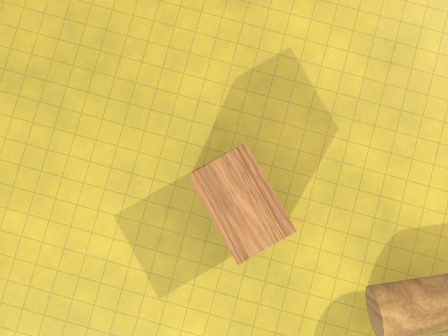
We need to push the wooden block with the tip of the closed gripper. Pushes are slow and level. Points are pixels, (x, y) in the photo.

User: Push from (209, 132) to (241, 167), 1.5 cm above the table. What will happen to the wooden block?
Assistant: It slides, and turns clockwise by about 15° (seen from above).
